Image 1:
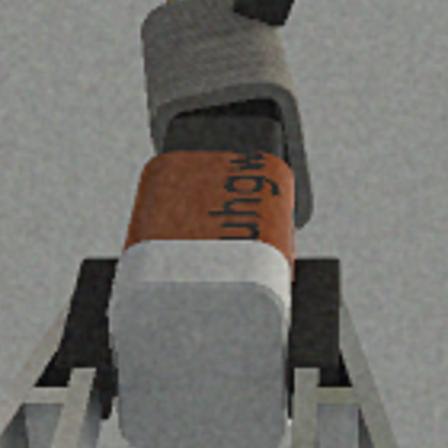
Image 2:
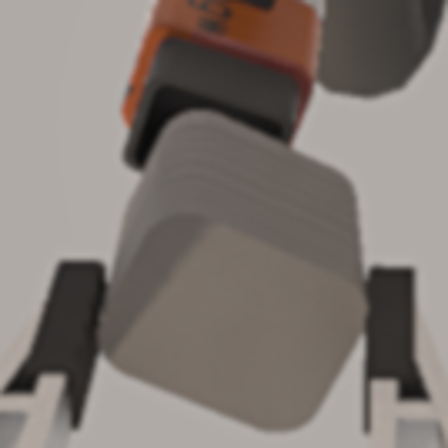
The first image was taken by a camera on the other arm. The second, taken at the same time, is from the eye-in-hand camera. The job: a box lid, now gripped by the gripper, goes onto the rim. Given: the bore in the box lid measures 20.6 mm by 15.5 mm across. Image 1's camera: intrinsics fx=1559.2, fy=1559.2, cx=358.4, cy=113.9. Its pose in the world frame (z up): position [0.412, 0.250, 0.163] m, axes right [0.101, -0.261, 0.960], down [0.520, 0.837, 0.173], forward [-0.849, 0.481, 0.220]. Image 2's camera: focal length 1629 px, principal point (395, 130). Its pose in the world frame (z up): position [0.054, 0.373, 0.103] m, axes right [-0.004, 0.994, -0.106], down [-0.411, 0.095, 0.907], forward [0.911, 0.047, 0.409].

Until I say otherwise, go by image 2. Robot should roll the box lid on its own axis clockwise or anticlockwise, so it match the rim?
anticlockwise
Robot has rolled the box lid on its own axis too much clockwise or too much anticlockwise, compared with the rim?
clockwise
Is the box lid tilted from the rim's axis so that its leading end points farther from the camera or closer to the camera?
Farther
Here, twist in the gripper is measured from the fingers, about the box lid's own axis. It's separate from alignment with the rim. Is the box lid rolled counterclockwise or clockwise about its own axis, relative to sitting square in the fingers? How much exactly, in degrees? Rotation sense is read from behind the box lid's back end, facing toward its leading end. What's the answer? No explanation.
Clockwise, 27°
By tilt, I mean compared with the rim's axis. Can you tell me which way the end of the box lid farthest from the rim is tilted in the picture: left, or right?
Right
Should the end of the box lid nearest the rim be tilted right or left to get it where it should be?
right
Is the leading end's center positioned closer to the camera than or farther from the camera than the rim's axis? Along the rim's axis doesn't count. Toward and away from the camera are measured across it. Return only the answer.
Farther
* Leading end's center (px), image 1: (234, 168)
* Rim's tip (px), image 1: (226, 184)
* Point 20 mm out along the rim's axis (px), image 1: (237, 107)
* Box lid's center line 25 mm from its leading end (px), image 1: (219, 84)
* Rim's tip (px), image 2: (208, 143)
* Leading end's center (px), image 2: (240, 210)
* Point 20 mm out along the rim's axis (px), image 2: (190, 231)
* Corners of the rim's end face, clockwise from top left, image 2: (150, 71), (300, 121), (262, 213), (117, 165)
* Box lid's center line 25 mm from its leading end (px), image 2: (234, 307)
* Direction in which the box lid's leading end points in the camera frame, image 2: [-0.06, -0.37, 0.93]
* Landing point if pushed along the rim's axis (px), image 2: (249, 156)
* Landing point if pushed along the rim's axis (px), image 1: (227, 220)
